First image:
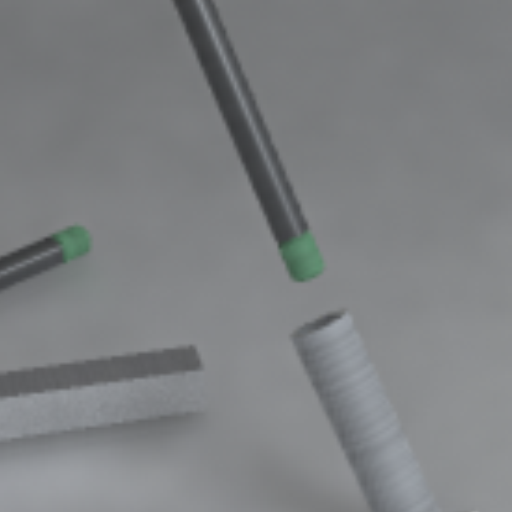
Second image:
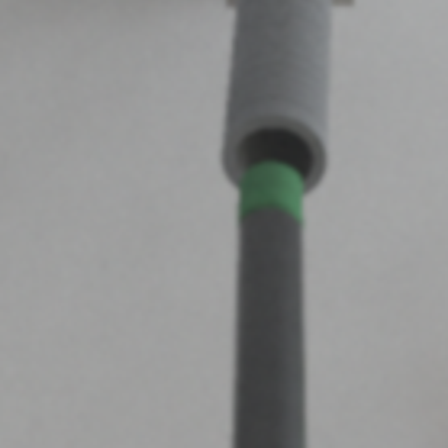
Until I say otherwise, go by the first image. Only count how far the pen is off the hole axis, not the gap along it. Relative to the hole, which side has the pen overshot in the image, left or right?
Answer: Right
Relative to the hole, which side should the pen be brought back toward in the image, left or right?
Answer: Left
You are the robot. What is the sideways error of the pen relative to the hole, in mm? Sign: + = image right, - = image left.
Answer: +2 mm
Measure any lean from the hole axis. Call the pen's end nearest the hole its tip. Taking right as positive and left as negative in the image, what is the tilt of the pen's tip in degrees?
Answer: -2°
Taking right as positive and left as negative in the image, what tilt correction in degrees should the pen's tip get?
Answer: 2°
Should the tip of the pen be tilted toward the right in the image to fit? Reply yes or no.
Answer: yes
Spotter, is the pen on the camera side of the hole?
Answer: No
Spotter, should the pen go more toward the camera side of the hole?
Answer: Yes
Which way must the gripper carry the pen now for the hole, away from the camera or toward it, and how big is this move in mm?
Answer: Toward the camera, 2 mm.
